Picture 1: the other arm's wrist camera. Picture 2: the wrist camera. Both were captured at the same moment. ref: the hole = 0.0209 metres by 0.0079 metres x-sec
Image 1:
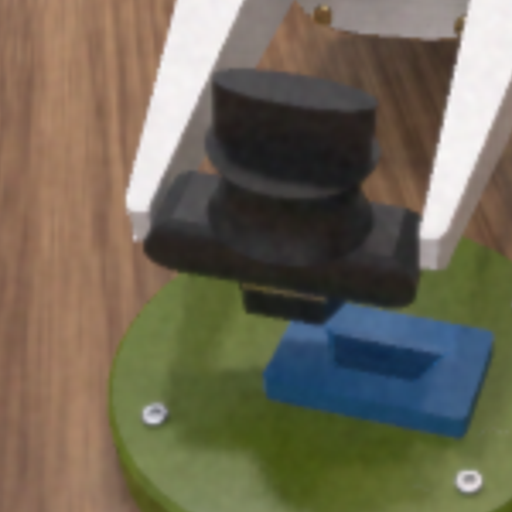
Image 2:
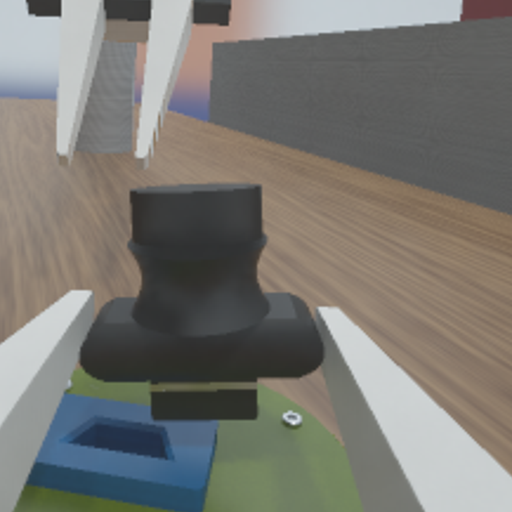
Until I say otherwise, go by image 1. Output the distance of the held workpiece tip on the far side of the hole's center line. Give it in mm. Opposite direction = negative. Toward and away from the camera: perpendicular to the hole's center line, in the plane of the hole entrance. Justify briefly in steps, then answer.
Image 1: tip at (288, 306), hole at (380, 354)
Image 2: tip at (205, 410), hole at (122, 435)
Let g be the gap along the axis, d the offset away from image 1's camera, and s the offset to the right in image 1
s ≈ -15.4 mm
In image 1 it looks 9.0 mm out along the axis: 0.72 g + 0.69 d + 0.04 s = 9.0
In image 2 it looks 4.3 mm out along the axis: 0.82 g - 0.56 d - 0.06 s = 4.3
Solving: g = 8.0 mm, d = 5.6 mm
So: 5.6

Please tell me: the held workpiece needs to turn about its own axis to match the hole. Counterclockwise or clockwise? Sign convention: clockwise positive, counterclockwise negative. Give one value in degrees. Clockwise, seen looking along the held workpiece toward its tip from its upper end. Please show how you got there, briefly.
Across its tip, its midline runs from (236, 296) to (341, 315)
Matched to the hole, that would run from (238, 292) to (339, 319)
So it's rolled about 7° counterclockwise
So: 7

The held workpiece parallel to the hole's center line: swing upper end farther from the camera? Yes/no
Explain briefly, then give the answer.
If it were straight, the held workpiece would be seen about 49° from end-on
It's seen about 46° from end-on
Its upper end leans 49 - 46 = 3° closer to the camera, so its tip points farther from the camera
So: Yes

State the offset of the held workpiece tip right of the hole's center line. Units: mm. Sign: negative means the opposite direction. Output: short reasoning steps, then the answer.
Tip at (288, 306), hole at (380, 354)
Gap along the axis ≈ 7.9 mm
Pushed straight in, it lands at (292, 339)
Its miss has a component of 87.2 px left
Scale that way ≈ 5.65 px/mm
Offset = 87.2 / 5.65 = 15.4 mm
So: -15.4

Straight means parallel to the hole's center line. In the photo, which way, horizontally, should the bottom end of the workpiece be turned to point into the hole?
Right

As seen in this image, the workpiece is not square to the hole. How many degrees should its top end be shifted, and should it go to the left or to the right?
5 degrees, to the left
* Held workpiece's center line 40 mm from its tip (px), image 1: (293, 114)
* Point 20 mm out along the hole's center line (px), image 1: (377, 267)
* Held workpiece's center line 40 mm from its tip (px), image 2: (196, 210)
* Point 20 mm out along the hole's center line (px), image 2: (127, 341)
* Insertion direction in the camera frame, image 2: [-0.06, 0.99, 0.12]
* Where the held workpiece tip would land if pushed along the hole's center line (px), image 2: (203, 447)

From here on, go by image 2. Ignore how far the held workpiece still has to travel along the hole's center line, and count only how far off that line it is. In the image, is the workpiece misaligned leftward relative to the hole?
No
